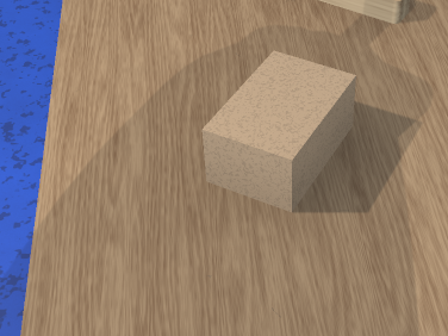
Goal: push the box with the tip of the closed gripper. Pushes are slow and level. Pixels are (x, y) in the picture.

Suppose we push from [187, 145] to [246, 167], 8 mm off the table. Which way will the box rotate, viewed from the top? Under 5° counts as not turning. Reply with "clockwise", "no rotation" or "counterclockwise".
counterclockwise
